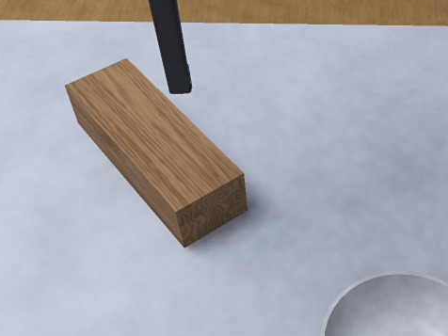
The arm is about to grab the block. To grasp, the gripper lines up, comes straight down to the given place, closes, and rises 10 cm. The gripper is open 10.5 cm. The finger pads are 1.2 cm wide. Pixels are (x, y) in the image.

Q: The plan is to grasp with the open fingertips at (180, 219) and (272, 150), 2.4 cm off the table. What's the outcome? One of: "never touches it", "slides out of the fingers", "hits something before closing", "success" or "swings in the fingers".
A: hits something before closing
